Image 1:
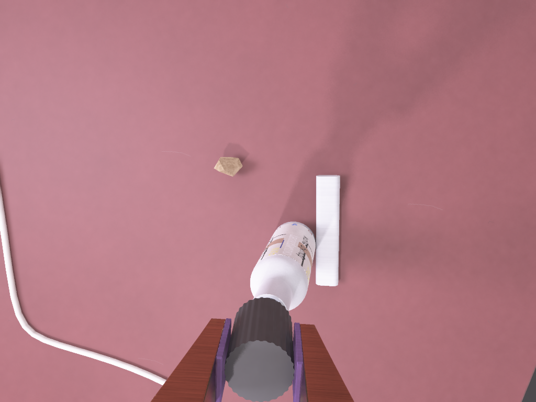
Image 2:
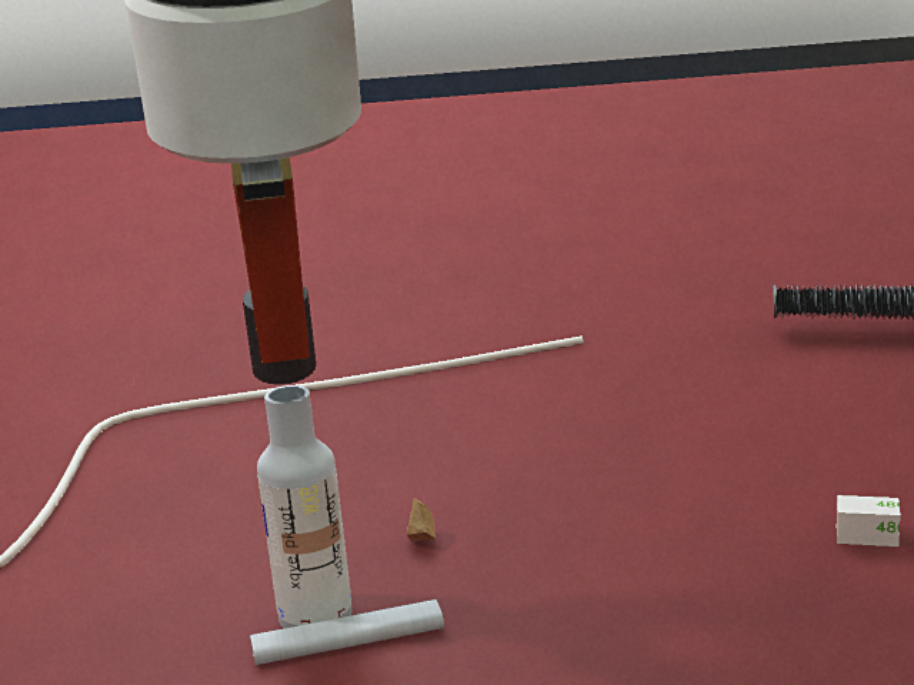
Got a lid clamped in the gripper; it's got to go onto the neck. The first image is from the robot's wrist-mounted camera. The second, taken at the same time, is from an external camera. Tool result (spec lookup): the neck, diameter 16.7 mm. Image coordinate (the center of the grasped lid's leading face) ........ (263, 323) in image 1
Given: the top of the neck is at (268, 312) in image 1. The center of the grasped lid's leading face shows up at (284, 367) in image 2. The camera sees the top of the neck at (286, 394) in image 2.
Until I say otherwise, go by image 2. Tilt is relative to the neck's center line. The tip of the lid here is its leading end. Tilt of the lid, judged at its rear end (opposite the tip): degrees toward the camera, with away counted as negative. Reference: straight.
8.6°
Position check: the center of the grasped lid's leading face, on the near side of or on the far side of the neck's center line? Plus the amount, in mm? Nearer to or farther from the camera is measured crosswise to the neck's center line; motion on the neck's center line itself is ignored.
0 mm
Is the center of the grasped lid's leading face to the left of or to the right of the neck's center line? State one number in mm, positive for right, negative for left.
0
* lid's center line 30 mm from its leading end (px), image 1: (259, 371)
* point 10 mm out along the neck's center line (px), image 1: (263, 324)
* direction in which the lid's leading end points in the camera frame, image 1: [0.03, -0.22, 0.97]
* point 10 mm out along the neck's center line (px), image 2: (283, 369)
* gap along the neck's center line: 10 mm
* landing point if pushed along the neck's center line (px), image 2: (287, 393)
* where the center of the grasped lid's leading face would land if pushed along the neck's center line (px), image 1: (267, 311)
